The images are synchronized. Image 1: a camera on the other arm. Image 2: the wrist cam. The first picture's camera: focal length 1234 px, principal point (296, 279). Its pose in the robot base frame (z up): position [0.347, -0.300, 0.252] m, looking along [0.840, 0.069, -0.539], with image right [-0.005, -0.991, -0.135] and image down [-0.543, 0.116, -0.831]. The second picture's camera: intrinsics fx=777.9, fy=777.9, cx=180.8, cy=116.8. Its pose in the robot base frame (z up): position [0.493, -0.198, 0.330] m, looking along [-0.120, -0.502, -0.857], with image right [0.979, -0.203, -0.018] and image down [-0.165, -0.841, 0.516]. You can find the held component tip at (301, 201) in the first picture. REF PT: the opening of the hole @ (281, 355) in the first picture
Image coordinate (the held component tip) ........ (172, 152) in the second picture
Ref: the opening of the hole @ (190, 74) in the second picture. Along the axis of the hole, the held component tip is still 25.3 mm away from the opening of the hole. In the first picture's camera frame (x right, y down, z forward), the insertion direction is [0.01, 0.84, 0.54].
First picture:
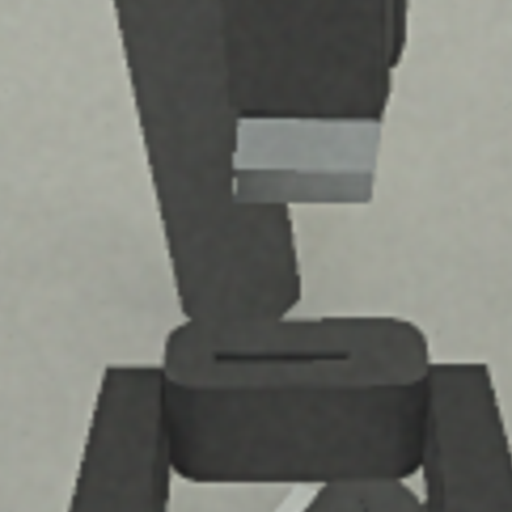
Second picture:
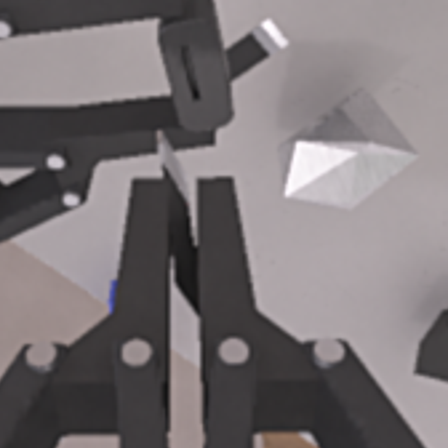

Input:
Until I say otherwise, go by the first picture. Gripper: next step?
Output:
Tilt the held component's rear end 6° left and 4° toward the camera, pivoting on its leading end. Twist it 10° clockwise, as seen from its rear end. Shift the held component 3 mm left and 5 mm away from the camera. Then push it straight in.
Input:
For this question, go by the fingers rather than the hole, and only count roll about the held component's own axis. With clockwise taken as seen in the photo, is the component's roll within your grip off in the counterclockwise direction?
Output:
Yes
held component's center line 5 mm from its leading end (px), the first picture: (306, 160)
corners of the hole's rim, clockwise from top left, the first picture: (215, 351), (346, 350), (347, 358), (215, 360)
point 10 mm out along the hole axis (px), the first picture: (280, 289)
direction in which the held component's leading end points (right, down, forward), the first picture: [-0.10, 0.87, 0.48]
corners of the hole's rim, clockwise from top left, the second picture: (180, 47), (187, 46), (200, 100), (193, 101)
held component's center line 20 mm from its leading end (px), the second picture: (180, 222)
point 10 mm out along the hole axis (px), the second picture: (191, 98)
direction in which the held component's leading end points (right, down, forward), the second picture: [-0.10, -0.69, 0.72]
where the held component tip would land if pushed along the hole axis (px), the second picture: (172, 86)
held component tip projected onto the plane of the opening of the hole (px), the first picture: (302, 380)
